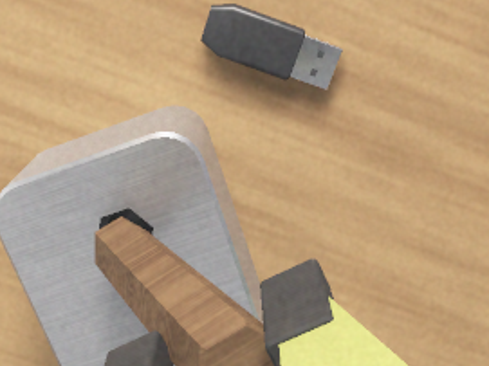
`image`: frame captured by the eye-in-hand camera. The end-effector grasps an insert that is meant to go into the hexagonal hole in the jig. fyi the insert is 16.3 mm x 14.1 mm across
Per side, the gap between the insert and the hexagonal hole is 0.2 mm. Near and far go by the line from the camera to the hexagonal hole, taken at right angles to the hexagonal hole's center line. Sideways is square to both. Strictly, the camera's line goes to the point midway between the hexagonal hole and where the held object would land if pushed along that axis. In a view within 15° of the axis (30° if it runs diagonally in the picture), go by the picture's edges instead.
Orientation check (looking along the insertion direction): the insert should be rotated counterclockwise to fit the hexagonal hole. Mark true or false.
False
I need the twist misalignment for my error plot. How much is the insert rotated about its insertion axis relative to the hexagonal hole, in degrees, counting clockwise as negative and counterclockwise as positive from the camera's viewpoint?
7.7°
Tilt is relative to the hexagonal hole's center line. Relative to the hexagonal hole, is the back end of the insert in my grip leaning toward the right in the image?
Yes
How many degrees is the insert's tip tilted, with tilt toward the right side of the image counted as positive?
-14.8°
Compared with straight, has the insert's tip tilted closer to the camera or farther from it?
Farther from the camera.
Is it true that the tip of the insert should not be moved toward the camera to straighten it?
No
